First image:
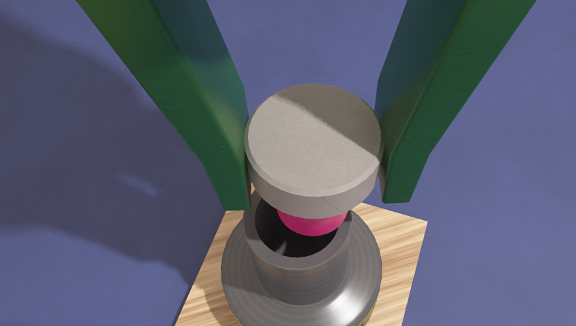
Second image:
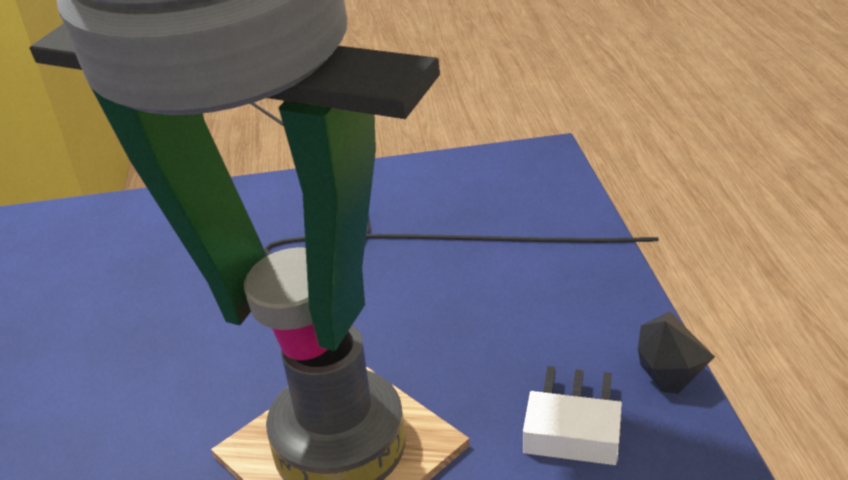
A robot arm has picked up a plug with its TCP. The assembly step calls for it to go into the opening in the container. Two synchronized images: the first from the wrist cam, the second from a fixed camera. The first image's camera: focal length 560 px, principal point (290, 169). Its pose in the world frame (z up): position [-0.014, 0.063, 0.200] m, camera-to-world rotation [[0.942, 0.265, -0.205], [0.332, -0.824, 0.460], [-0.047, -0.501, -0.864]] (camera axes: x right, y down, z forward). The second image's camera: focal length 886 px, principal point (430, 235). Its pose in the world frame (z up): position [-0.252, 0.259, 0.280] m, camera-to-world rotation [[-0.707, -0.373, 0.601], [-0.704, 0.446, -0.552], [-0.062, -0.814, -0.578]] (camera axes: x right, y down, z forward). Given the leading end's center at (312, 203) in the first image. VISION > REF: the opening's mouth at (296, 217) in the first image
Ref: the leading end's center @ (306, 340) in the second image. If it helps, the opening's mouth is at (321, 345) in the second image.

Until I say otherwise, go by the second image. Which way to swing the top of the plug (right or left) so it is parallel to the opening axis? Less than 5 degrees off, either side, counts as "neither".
neither
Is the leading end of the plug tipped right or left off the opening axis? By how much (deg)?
right, 3 degrees
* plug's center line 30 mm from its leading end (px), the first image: (314, 138)
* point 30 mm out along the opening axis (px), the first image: (292, 162)
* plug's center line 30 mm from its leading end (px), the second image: (290, 279)
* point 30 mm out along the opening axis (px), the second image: (310, 281)
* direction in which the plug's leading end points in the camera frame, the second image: [0.11, 0.79, 0.61]
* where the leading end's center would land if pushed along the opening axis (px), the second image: (308, 346)
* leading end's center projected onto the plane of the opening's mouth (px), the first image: (312, 208)
